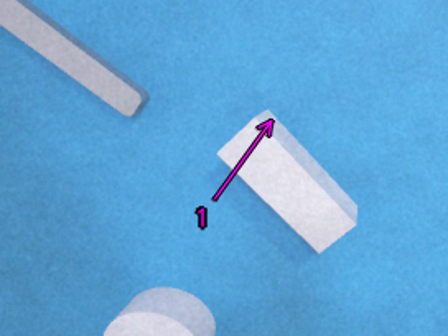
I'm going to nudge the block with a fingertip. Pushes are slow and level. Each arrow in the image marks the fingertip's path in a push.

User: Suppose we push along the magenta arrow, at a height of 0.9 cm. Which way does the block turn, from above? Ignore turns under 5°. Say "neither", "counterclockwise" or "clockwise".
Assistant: clockwise
